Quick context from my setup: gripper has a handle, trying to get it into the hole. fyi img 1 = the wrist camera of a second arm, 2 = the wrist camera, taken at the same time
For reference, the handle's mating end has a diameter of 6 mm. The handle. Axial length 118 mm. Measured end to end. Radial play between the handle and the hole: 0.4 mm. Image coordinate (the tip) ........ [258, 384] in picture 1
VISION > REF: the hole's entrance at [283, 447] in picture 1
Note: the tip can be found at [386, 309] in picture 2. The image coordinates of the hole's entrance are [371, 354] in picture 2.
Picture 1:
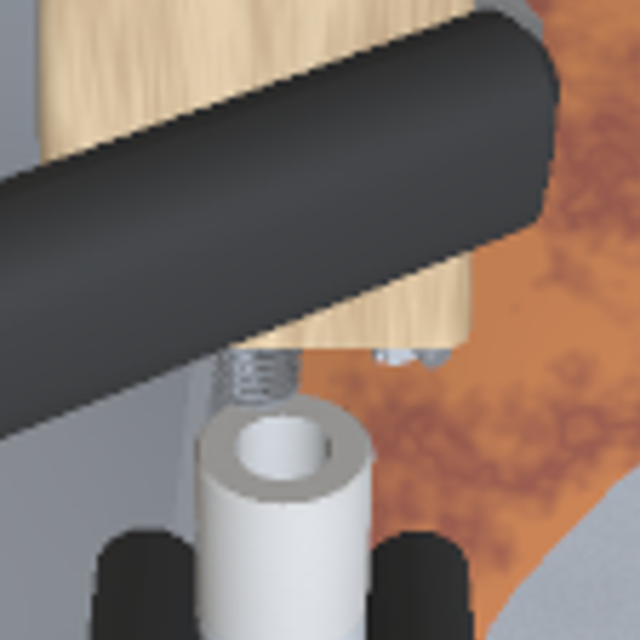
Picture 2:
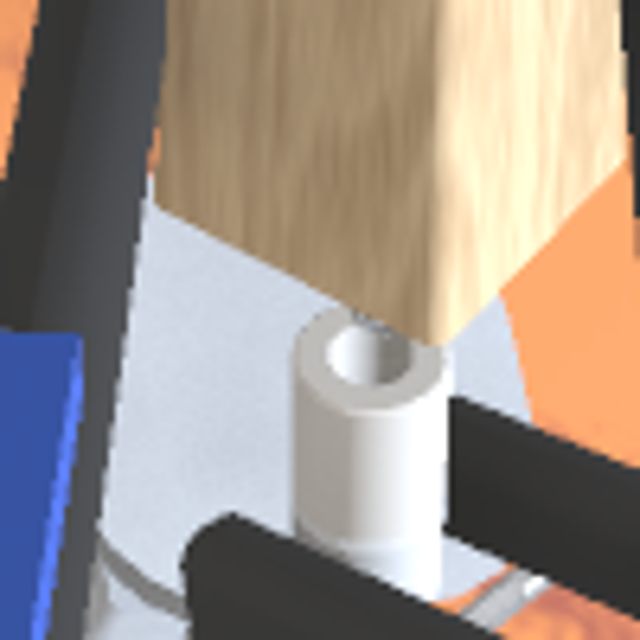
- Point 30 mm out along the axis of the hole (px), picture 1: [287, 88]
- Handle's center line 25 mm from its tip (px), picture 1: [258, 70]
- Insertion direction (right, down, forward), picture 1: [0.00, 0.72, 0.70]
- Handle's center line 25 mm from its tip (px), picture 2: [394, 59]
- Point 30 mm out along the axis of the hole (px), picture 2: [379, 64]
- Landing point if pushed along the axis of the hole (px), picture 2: [384, 381]
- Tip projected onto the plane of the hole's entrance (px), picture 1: [258, 470]

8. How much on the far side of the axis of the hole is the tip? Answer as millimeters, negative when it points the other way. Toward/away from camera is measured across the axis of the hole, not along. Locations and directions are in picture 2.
-2.9
